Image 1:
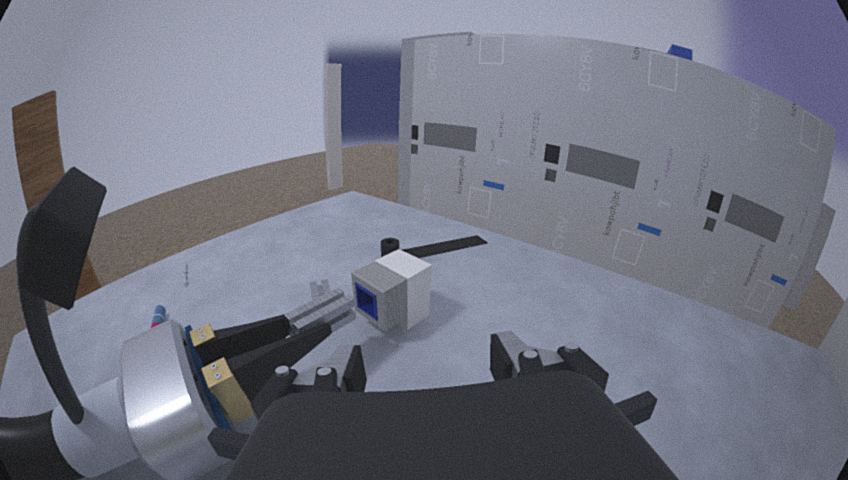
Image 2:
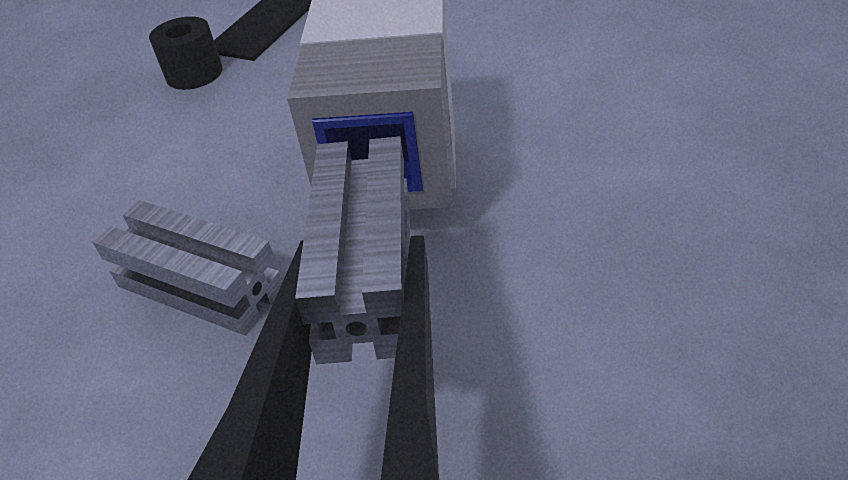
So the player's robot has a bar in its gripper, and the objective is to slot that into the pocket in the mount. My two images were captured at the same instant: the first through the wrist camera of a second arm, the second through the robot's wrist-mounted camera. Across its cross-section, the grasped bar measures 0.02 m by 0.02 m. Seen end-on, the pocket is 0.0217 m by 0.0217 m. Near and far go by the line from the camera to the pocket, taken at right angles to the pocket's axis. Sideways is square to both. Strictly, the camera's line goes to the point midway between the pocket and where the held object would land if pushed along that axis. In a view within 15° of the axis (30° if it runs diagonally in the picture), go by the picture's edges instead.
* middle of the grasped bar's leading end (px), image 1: [347, 303]
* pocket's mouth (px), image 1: [365, 302]
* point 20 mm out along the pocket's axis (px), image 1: [346, 312]
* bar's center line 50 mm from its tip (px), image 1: [293, 332]
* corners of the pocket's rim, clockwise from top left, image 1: [356, 286], [373, 297], [374, 317], [358, 306]
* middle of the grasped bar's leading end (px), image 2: [364, 173]
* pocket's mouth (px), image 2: [369, 158]
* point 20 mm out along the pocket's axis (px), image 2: [363, 206]
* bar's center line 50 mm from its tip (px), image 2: [356, 327]
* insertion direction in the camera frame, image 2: [0.02, -0.70, 0.71]
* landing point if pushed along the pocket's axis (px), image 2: [370, 126]
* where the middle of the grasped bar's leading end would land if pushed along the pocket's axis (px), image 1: [366, 292]
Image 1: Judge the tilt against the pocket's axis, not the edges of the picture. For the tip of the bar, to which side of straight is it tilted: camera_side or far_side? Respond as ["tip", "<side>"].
["tip", "far_side"]
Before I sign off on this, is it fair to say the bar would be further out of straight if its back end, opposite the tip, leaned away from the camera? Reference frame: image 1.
No
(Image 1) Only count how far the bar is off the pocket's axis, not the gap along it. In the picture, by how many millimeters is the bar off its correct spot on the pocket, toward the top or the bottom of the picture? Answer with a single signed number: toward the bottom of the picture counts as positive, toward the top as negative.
-6.3 mm
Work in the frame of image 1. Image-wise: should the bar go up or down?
Down
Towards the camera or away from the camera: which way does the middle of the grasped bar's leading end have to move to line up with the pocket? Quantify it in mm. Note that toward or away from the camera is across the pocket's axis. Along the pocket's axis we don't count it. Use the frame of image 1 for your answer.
away, 8.6 mm
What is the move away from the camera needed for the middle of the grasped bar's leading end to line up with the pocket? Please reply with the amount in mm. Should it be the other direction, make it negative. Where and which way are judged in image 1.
+8.6
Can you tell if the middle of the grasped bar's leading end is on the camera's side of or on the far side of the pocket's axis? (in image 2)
camera's side
